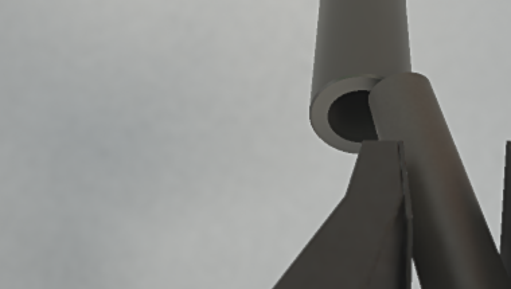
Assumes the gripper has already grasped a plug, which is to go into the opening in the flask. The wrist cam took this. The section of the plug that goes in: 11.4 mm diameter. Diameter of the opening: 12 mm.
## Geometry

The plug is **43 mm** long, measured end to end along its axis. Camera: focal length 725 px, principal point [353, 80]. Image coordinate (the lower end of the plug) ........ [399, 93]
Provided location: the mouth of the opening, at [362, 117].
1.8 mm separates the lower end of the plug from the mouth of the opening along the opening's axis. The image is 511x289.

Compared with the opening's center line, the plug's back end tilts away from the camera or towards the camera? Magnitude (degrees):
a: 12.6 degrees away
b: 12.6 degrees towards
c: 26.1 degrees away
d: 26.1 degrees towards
a
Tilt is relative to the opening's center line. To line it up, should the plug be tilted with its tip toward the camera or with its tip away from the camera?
Tilt it 12.6° with its tip away from the camera.
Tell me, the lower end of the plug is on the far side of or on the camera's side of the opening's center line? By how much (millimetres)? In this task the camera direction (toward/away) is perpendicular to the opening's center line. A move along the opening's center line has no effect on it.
Camera's side, 6 mm
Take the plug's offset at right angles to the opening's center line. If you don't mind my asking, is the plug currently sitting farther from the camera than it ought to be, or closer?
closer
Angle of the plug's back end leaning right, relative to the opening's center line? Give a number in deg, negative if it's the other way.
+12.8
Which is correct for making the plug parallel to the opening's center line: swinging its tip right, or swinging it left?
Right
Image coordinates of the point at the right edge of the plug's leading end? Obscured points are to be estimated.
[430, 87]
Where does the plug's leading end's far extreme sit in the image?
[398, 113]
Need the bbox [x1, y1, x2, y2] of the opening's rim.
[327, 90, 396, 142]
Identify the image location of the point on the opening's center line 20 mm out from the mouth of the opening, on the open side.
[361, 203]
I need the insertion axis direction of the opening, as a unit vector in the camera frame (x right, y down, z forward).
[0.01, -0.61, 0.79]
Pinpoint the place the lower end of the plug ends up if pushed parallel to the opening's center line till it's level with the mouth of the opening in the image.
[399, 87]
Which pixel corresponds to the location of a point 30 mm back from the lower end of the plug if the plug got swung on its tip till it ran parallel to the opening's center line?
[408, 235]
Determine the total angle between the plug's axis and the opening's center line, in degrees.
17.9 degrees
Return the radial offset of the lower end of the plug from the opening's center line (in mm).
9 mm
